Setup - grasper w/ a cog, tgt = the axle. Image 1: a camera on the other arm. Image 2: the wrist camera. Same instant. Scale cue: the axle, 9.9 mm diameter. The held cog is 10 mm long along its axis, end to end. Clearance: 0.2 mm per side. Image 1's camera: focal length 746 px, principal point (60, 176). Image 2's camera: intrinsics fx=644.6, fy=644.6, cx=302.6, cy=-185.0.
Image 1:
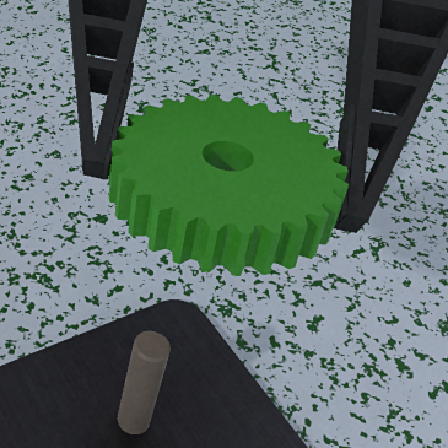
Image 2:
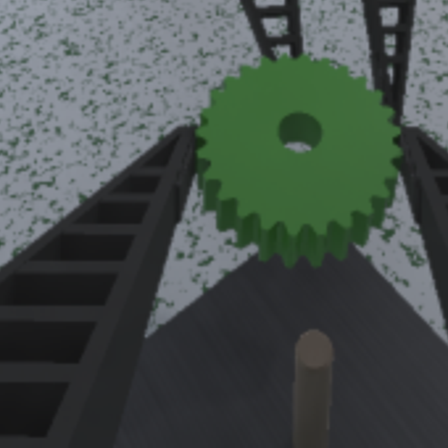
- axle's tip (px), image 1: (152, 344)
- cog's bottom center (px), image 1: (219, 195)
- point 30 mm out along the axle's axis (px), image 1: (170, 273)
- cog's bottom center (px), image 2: (296, 162)
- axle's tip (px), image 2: (314, 349)
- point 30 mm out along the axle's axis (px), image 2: (317, 269)
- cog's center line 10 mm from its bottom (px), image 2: (299, 132)
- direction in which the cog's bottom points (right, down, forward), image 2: [-0.07, 0.90, 0.43]
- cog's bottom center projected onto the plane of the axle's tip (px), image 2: (292, 334)
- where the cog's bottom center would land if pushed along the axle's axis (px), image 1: (171, 360)
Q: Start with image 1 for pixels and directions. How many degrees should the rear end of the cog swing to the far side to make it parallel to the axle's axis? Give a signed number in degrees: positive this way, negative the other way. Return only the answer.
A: -5
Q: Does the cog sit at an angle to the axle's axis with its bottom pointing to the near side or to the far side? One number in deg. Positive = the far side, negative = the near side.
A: -5
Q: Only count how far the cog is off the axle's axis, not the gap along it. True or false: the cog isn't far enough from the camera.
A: True
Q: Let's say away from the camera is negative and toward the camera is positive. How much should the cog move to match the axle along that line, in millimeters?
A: -3 mm
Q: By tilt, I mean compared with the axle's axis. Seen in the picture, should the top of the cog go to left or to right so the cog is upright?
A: right
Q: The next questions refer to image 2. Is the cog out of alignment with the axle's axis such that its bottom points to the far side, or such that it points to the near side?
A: far side
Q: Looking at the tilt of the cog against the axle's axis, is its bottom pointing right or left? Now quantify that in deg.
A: left, 3 degrees
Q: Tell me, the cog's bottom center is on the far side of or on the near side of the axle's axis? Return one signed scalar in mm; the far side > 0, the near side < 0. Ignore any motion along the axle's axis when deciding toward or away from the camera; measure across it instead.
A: 3
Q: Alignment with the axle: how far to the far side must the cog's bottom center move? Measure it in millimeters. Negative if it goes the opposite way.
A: -3
